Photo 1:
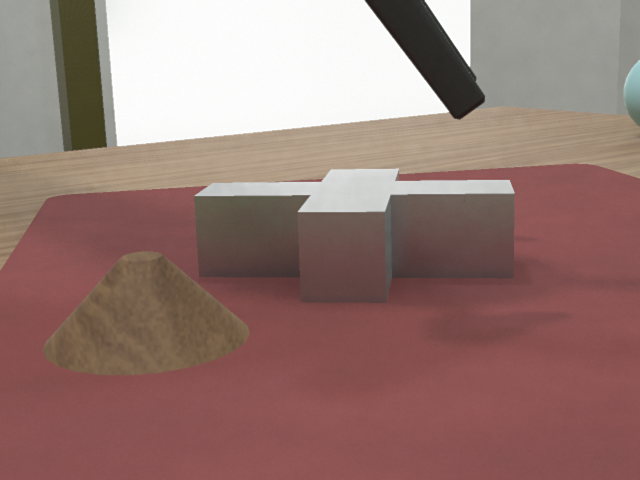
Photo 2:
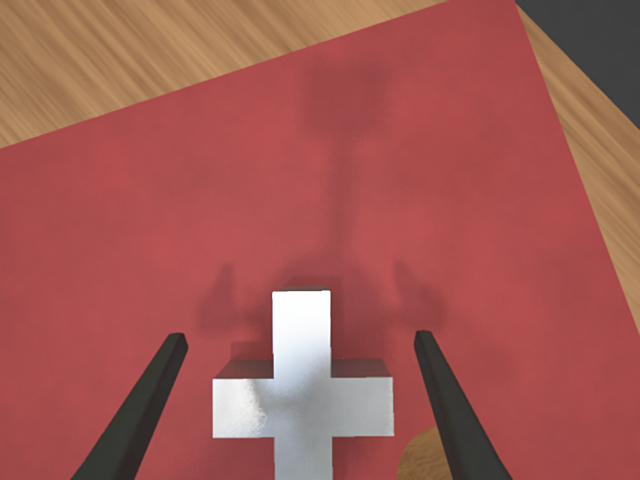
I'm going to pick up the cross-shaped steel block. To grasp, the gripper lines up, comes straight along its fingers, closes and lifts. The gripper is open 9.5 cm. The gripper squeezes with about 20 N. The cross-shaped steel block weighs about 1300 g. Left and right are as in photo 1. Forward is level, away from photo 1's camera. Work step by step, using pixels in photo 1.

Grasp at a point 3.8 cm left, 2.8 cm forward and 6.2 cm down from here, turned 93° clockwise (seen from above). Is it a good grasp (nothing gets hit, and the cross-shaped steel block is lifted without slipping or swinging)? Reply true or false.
Open fingertips: (250, 248) and (481, 250)
Their height above the table: 0.2 cm
Way in: a finger hits the table at (490, 254).
Answer: false
